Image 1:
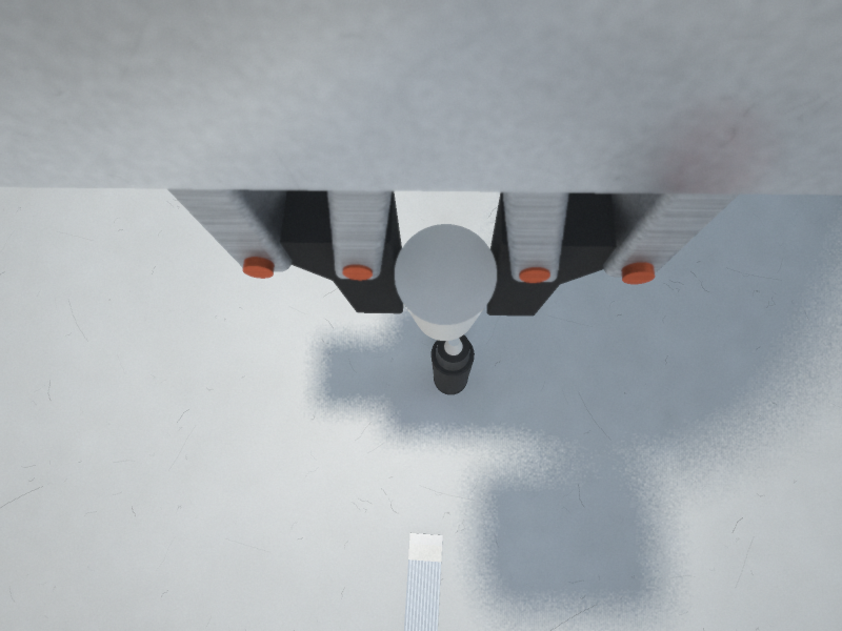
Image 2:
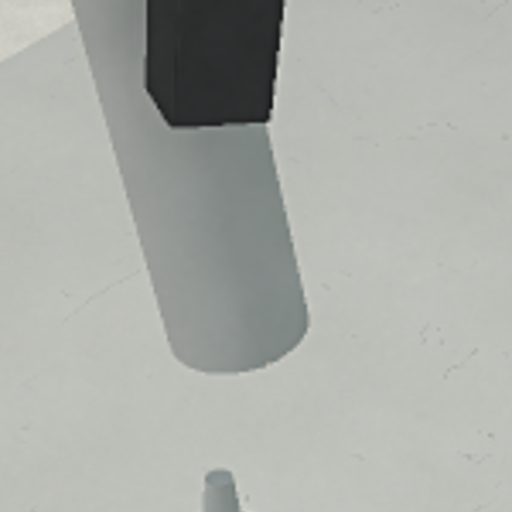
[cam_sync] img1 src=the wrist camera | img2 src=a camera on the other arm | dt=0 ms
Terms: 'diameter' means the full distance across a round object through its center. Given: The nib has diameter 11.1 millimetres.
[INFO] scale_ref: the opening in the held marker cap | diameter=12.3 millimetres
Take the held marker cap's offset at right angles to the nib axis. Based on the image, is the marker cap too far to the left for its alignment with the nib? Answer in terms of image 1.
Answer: Yes
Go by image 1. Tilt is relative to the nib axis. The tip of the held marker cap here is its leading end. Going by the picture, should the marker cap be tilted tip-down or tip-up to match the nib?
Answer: tip-down
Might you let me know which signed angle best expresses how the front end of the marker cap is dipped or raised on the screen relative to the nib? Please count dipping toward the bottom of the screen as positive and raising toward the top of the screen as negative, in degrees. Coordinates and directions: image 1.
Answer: -8.9°
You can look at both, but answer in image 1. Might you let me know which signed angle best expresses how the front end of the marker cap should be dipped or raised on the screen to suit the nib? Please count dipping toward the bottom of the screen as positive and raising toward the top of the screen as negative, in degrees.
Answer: +8.9°
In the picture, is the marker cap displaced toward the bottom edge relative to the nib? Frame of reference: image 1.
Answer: No
